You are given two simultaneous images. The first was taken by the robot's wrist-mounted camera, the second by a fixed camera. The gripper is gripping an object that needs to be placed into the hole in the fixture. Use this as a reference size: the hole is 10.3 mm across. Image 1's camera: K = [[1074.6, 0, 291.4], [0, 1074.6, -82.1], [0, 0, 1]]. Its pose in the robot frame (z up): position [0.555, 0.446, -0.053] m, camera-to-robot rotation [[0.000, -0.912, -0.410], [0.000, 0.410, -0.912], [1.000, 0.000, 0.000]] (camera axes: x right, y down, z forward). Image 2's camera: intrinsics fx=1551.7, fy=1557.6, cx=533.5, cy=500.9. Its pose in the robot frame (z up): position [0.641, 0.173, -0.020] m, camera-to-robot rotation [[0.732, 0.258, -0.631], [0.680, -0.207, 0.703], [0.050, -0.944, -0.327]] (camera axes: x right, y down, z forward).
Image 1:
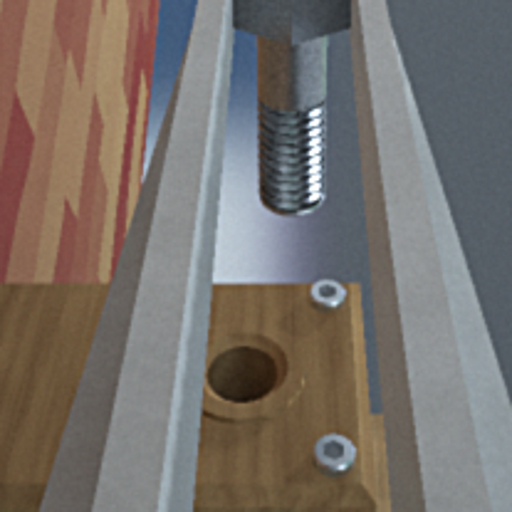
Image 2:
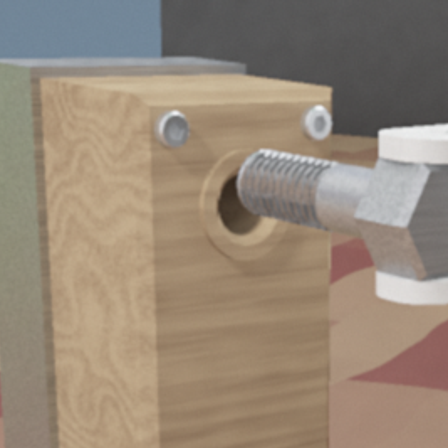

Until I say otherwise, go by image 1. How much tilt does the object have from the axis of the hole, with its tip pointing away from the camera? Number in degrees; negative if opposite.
0
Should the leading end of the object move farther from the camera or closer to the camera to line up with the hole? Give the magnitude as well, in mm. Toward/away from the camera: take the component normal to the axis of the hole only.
closer, 12.6 mm
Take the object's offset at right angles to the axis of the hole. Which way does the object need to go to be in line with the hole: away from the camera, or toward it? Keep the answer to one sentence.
It needs to go toward the camera.
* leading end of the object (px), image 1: (291, 196)
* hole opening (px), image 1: (242, 366)
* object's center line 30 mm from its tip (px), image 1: (291, 18)
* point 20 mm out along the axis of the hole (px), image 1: (239, 258)
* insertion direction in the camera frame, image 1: [0.00, 0.91, 0.41]
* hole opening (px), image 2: (248, 205)
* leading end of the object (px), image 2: (262, 182)
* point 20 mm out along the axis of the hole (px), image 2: (327, 223)
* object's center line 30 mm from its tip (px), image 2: (398, 210)
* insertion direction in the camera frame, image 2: [-0.73, -0.26, 0.63]
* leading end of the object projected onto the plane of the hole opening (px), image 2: (182, 165)
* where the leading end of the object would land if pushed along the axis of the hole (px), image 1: (291, 301)
